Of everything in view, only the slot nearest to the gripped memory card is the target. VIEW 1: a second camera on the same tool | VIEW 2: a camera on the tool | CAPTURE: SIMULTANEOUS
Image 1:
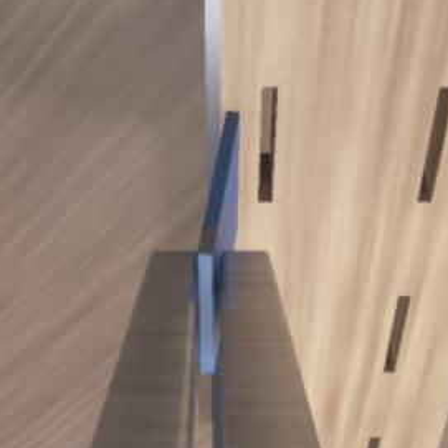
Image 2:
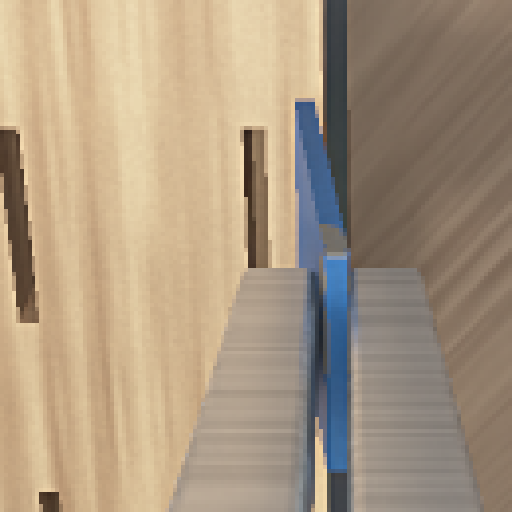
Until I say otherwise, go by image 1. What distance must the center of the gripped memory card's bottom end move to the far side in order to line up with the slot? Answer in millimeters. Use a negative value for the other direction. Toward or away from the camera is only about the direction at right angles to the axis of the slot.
-3.9

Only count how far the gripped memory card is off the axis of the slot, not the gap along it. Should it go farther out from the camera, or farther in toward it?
Farther in toward the camera, 3.9 mm.

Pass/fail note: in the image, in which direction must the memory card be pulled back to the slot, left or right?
Right

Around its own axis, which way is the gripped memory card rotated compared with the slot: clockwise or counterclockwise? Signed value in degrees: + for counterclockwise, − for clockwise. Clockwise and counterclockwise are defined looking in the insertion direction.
0

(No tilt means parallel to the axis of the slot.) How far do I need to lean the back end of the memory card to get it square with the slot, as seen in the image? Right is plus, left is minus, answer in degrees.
7°

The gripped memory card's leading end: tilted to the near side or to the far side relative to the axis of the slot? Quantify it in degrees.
Far side, 4 deg

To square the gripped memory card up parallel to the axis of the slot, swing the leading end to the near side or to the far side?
Near side
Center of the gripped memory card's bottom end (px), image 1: [232, 171]
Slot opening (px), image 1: [267, 148]
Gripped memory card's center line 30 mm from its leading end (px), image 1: [207, 306]
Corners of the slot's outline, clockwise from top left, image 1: [261, 86], [278, 86], [272, 202], [257, 202]
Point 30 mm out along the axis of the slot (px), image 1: [274, 291]
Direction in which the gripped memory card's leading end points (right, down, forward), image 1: [0.12, -0.65, 0.75]
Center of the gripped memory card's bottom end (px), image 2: [305, 198]
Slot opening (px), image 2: [257, 228]
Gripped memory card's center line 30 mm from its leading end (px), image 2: [335, 356]
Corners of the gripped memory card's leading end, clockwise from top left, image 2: [294, 100], [314, 99], [316, 289], [298, 291]
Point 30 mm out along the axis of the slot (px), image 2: [237, 374]
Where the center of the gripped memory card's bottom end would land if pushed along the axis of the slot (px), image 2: [306, 195]
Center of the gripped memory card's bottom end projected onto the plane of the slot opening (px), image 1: [232, 167]

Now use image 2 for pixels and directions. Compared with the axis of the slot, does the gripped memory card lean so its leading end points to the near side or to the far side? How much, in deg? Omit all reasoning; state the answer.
Near side, 2 deg

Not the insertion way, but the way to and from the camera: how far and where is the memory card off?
4.7 mm too close to the camera

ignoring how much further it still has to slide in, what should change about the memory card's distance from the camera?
make it farther
